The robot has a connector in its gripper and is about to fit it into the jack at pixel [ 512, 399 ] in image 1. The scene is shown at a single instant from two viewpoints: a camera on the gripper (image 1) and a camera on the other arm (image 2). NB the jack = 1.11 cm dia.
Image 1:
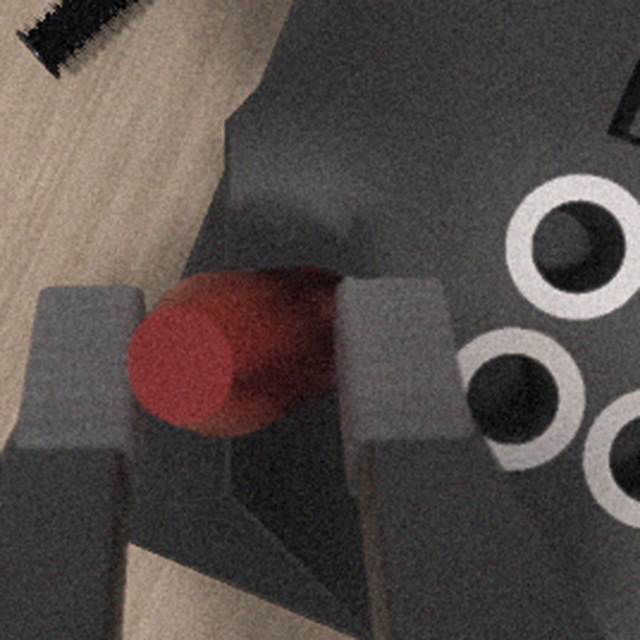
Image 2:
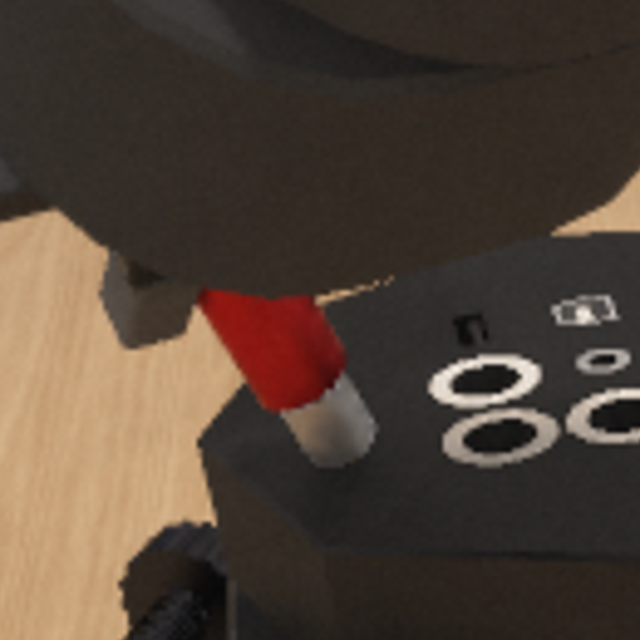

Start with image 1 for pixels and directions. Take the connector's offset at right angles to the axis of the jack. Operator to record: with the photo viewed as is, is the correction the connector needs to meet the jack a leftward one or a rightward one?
Rightward

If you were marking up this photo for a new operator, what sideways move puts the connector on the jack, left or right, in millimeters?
Right, 19.8 mm

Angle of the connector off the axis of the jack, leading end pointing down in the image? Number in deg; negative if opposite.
-3

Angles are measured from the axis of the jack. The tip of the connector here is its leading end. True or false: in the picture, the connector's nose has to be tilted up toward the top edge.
False

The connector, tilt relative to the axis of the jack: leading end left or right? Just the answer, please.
Right

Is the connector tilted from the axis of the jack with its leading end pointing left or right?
Right

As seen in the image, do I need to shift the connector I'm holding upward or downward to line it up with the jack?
downward

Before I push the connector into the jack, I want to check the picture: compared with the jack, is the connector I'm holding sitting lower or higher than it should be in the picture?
higher
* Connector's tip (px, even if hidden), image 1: (345,321)
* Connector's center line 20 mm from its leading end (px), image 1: (287,336)
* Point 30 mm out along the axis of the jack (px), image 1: (587,435)
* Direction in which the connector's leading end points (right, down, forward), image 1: [0.39, -0.10, 0.92]
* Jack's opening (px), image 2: (500,436)
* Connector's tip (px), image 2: (347,449)
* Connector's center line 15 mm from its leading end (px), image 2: (298,370)
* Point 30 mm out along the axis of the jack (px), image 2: (470,233)
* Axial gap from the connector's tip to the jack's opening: 1.6 mm
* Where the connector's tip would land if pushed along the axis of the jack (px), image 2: (349,459)
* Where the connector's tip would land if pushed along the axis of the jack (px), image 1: (344,320)

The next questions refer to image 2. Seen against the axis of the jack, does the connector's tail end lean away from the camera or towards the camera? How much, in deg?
11 degrees towards
